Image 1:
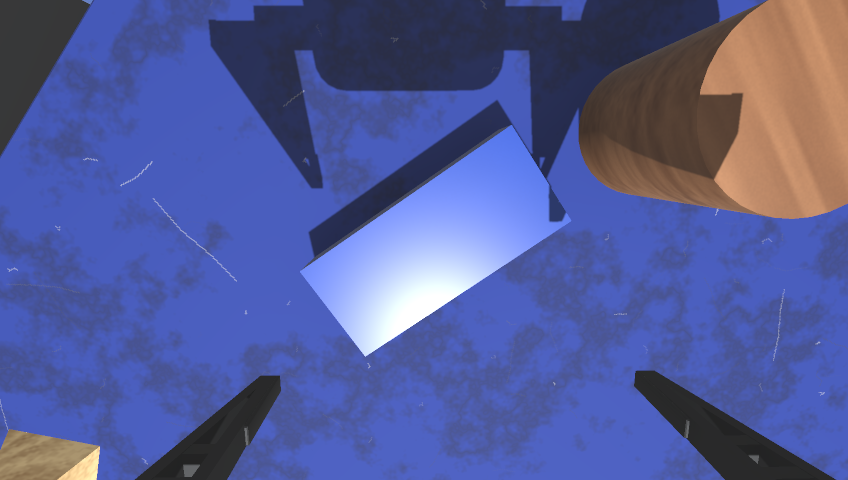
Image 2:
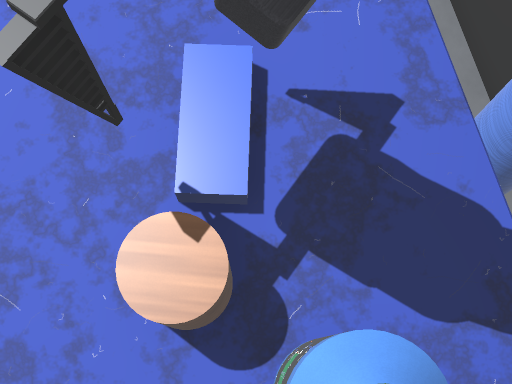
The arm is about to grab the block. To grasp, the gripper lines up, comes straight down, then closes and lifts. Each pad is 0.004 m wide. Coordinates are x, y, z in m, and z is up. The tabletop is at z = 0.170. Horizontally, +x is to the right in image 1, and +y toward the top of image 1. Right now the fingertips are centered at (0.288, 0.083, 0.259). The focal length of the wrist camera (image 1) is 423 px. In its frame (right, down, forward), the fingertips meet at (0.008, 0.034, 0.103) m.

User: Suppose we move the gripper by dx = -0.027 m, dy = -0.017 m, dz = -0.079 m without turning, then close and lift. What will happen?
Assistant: It slips out as the fingers close.

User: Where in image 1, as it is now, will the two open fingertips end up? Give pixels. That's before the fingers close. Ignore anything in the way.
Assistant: (278, 324) and (477, 322)

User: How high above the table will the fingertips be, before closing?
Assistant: 0.009 m

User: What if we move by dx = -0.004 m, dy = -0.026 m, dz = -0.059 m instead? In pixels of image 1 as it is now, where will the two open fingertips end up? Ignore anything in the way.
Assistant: (321, 366) and (541, 363)

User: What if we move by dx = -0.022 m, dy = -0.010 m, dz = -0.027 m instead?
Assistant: (238, 368) and (516, 364)
